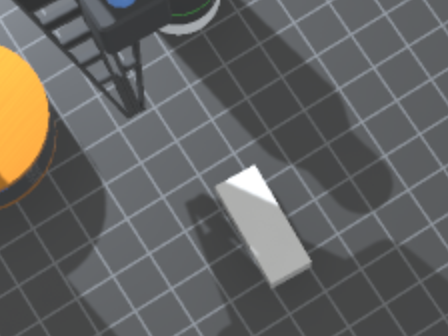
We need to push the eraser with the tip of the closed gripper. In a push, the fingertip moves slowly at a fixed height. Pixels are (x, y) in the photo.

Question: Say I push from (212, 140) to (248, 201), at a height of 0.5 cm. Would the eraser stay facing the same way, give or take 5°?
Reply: Yes.
